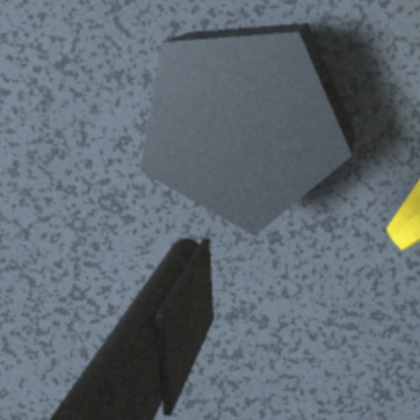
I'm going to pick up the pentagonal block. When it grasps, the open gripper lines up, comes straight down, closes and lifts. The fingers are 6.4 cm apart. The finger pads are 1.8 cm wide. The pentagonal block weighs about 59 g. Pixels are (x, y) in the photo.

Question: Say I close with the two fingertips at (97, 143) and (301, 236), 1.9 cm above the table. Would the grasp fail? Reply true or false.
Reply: false
